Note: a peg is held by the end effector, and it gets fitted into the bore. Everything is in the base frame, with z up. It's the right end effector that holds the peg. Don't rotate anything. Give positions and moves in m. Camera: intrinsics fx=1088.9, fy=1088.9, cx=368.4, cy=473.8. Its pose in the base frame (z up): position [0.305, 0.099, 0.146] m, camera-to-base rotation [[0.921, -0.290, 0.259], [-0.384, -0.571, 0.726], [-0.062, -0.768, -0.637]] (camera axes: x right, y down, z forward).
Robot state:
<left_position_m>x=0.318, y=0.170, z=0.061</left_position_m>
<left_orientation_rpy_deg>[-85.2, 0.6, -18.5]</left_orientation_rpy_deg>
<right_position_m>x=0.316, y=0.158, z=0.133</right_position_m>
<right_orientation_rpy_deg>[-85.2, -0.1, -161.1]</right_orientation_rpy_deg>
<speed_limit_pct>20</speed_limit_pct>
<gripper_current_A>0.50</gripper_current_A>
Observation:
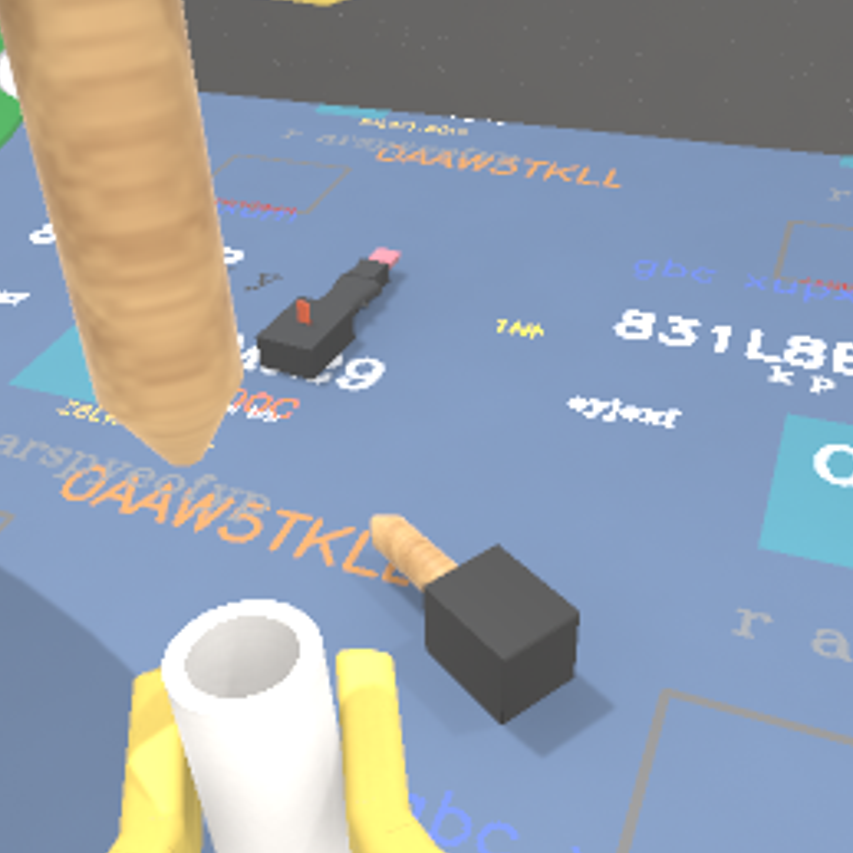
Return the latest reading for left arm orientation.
[-85.2, 0.6, -18.5]
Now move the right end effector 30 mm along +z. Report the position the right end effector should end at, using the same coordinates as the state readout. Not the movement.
x=0.316, y=0.158, z=0.163
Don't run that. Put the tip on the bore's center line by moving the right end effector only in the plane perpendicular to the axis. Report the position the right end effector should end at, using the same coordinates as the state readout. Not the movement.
x=0.317, y=0.163, z=0.133
